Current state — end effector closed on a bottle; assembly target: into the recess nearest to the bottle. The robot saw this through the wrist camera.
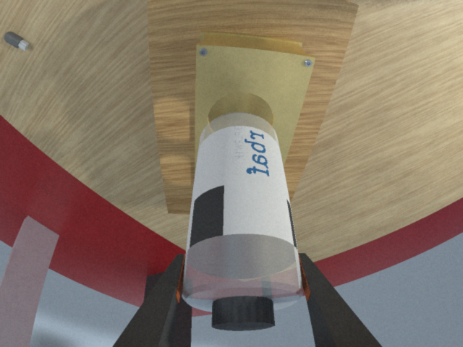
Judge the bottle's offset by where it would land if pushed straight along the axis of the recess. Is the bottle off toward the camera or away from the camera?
toward the camera

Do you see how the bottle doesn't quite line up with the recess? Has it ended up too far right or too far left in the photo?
It's ended up too far left.

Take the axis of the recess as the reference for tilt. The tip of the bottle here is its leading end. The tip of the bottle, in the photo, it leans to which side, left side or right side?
right

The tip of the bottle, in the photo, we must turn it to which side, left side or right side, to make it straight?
left

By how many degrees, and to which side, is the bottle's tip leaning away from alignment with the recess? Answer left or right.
2 degrees, right
